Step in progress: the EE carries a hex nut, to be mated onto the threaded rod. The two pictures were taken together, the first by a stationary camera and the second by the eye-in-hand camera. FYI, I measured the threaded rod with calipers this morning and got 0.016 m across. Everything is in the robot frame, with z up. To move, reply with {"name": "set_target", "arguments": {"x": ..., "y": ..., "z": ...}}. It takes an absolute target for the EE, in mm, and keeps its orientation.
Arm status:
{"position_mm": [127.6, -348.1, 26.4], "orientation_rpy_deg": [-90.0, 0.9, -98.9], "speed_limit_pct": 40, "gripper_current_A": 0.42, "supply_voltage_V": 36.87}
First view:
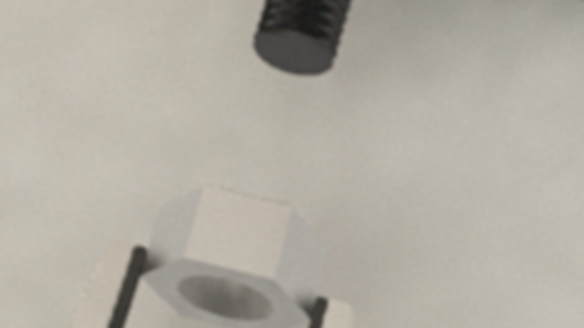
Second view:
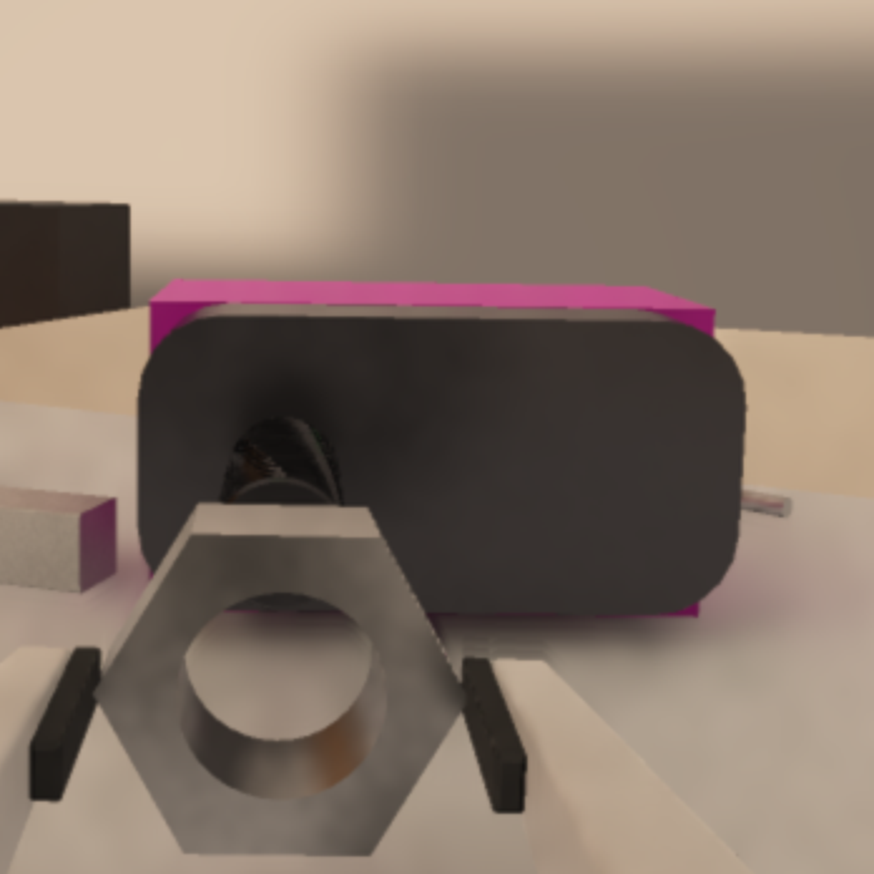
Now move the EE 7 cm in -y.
{"name": "set_target", "arguments": {"x": 127.6, "y": -418.1, "z": 26.4}}
